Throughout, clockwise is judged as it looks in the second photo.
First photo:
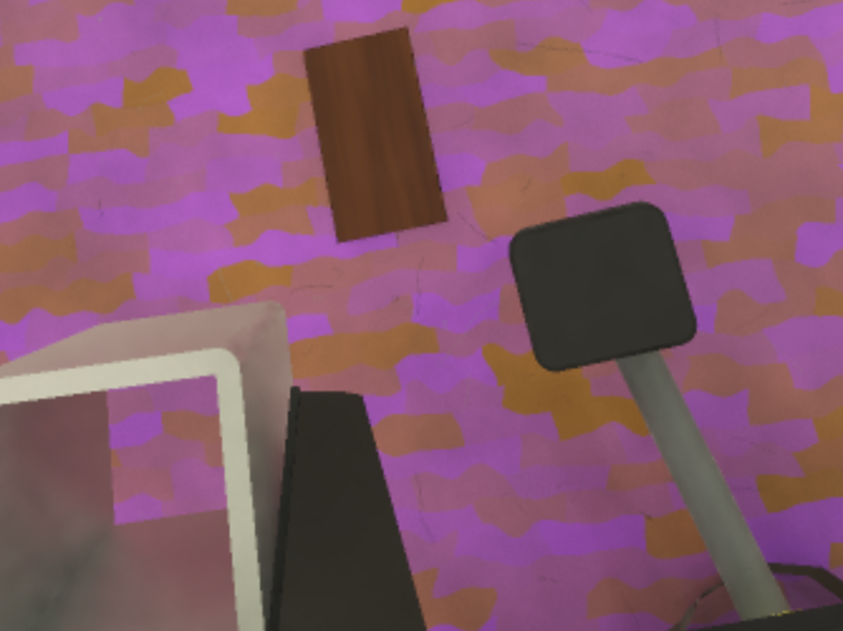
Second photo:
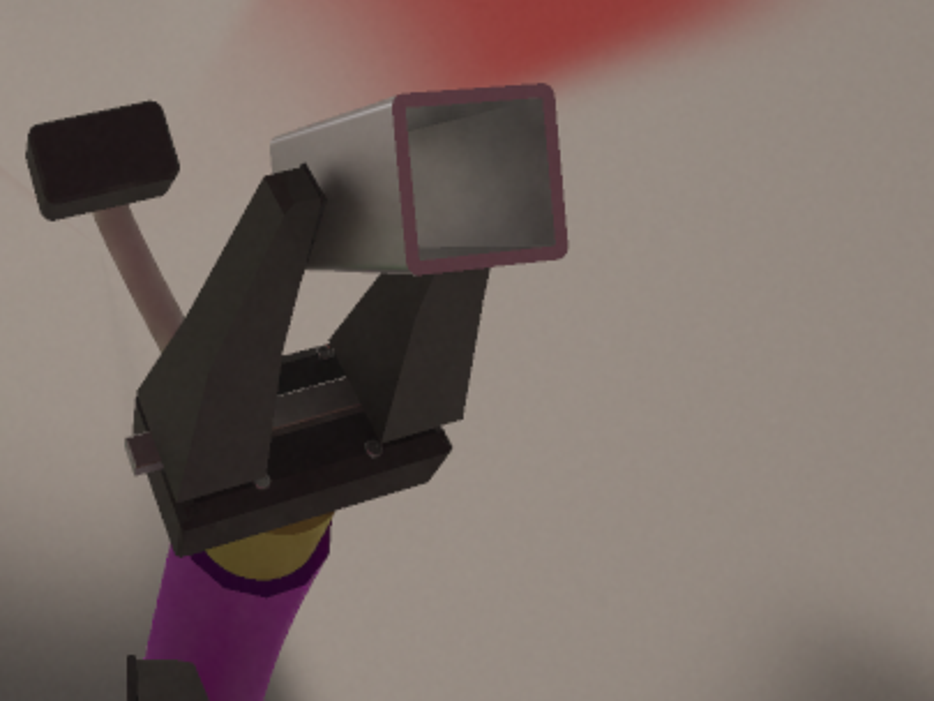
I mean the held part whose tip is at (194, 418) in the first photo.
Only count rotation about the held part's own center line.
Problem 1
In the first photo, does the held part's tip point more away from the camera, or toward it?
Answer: Away

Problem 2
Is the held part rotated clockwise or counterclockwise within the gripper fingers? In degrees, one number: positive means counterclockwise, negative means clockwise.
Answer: -7.5
